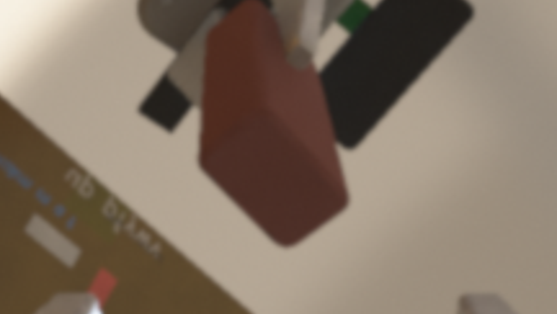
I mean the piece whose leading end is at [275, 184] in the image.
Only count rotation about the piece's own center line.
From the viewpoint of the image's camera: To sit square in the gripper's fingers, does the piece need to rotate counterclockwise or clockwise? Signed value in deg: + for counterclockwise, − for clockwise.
+13
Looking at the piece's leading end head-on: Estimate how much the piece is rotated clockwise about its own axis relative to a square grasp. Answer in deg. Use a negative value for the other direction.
+13
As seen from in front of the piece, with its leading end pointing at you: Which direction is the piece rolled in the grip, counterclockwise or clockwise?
clockwise
